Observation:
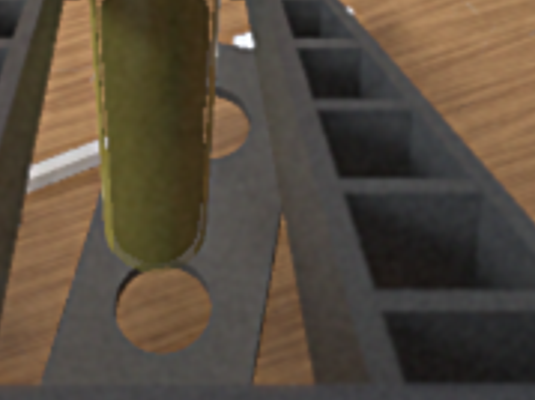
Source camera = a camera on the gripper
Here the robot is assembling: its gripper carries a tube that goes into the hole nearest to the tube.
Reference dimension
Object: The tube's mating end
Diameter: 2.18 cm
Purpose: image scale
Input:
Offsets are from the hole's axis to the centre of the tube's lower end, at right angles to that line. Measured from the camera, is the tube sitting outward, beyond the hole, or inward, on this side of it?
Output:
Outward

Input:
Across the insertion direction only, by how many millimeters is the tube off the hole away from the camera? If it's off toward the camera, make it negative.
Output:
+3.1 mm

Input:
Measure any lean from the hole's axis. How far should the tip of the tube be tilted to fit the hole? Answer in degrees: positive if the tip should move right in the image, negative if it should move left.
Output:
+3°

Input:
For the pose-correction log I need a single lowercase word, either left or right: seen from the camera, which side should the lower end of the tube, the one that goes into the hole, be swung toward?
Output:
right

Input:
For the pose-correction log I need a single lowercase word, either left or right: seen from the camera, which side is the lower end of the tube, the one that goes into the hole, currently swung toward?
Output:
left
